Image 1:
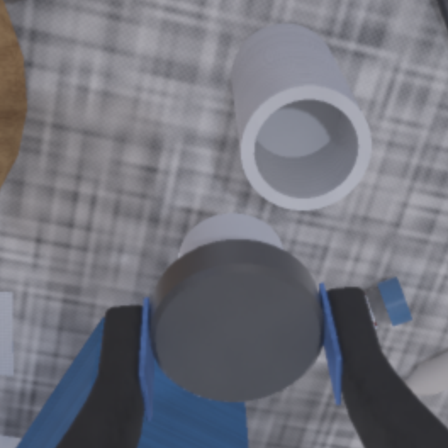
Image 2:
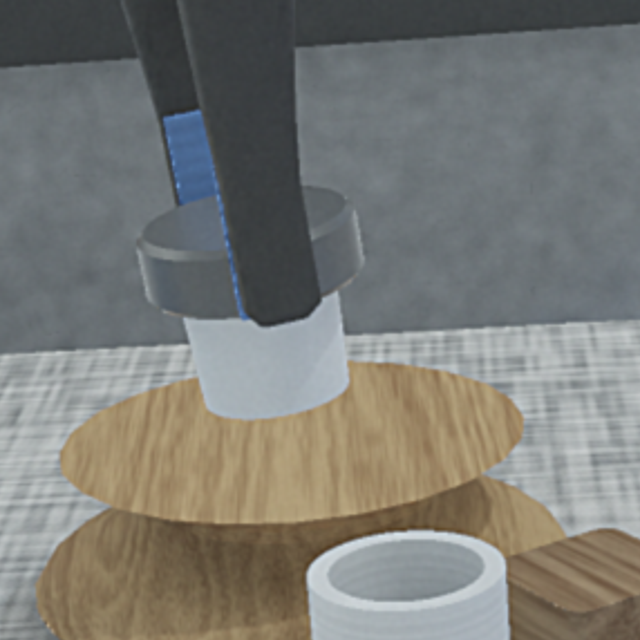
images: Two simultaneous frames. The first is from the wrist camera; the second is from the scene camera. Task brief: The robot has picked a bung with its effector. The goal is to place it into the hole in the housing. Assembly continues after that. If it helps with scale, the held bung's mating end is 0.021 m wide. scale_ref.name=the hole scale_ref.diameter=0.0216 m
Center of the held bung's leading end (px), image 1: (231, 258)
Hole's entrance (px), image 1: (306, 150)
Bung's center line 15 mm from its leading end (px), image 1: (235, 305)
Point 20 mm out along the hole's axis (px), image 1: (318, 189)
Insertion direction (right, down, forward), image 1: [-0.06, -0.50, 0.87]
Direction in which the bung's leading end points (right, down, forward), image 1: [-0.07, -0.57, 0.82]
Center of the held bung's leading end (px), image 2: (277, 391)
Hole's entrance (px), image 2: (406, 569)
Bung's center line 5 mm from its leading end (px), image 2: (270, 357)
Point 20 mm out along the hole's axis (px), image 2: (396, 432)
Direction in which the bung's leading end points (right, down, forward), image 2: [0.13, 0.89, 0.43]
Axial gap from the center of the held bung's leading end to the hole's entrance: 22.3 mm
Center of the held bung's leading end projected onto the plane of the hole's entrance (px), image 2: (291, 540)
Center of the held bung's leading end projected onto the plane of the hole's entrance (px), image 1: (227, 209)
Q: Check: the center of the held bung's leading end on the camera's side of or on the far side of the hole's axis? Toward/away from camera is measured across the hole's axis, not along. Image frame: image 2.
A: Far side
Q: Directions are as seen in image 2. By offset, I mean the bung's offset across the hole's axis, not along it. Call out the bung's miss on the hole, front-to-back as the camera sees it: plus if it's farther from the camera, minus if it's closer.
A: +13.9 mm
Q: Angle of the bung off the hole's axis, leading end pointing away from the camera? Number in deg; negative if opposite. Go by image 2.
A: 1
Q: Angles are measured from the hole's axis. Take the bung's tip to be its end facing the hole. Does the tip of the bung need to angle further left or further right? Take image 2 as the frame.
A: Further left
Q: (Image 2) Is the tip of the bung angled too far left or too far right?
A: Too far right
